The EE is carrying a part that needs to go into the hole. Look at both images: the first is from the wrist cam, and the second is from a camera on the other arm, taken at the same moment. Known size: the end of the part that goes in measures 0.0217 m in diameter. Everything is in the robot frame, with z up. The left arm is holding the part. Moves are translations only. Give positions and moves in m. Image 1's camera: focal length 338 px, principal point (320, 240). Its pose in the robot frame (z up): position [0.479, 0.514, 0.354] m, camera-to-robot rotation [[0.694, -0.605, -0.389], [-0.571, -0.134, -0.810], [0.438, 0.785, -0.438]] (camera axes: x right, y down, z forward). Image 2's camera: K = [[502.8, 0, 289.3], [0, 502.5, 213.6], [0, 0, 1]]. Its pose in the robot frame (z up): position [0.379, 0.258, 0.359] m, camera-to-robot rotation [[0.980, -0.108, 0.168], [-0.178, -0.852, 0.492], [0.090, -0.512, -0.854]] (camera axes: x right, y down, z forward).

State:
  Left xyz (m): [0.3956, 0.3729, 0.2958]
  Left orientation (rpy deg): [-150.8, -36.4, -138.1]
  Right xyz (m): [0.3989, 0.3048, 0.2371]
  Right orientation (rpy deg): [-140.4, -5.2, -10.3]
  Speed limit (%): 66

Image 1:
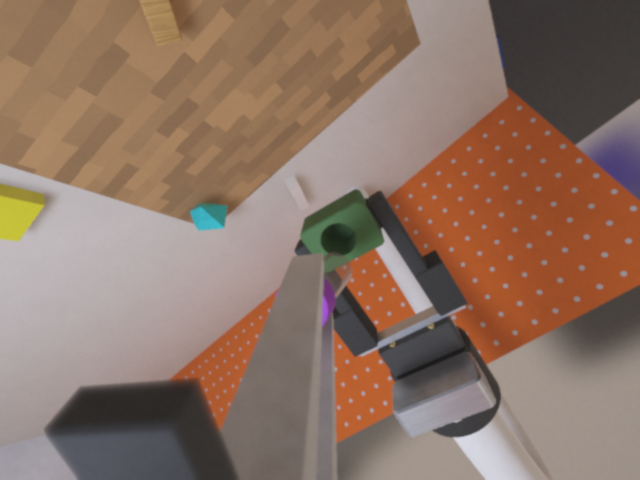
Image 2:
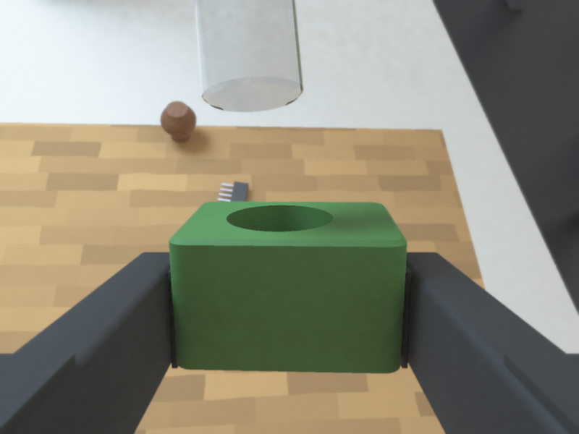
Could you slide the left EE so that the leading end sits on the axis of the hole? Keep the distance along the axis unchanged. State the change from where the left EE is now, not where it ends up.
[0.0062, 0.0026, -0.0032]
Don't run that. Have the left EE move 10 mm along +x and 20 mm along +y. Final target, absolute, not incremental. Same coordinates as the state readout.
[0.4056, 0.3929, 0.2958]
